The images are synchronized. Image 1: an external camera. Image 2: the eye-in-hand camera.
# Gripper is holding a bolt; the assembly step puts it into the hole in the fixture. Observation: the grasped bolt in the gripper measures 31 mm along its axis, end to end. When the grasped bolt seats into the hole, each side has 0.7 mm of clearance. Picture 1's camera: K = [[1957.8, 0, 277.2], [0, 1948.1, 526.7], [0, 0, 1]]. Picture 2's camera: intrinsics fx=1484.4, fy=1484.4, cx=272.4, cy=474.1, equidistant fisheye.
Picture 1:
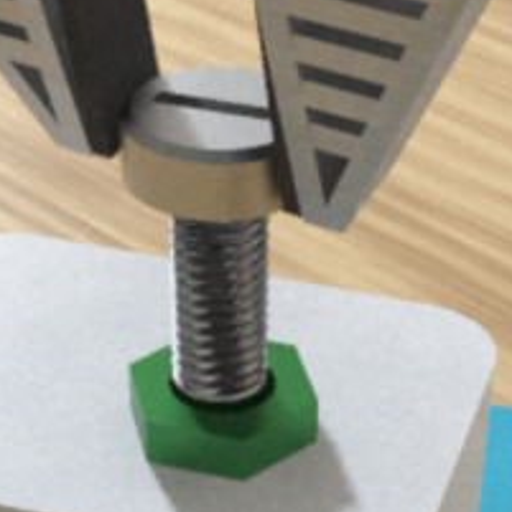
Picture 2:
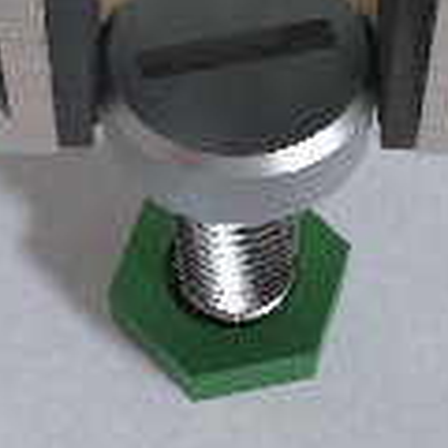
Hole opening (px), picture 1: [222, 382]
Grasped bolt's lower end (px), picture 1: [219, 378]
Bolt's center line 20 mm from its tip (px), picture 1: [219, 211]
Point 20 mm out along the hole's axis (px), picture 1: [222, 215]
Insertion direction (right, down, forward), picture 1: [-0.02, 0.77, 0.63]
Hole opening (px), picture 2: [230, 268]
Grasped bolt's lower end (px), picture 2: [236, 270]
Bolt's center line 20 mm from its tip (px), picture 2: [237, 142]
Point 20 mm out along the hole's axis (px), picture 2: [230, 139]
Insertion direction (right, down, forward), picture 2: [-0.03, 0.34, 0.94]
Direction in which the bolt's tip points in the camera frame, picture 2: [-0.03, 0.34, 0.94]
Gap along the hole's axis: 0 mm
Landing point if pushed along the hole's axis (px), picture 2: [236, 271]
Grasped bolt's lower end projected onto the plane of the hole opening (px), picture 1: [219, 379]
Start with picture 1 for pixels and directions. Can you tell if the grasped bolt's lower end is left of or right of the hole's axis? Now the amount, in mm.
0 mm
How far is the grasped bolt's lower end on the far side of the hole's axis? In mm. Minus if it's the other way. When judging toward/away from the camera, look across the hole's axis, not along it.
+1
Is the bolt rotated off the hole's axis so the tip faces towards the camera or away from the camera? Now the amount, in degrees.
0 degrees
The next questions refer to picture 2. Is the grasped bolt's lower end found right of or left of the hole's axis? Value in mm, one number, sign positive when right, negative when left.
+1
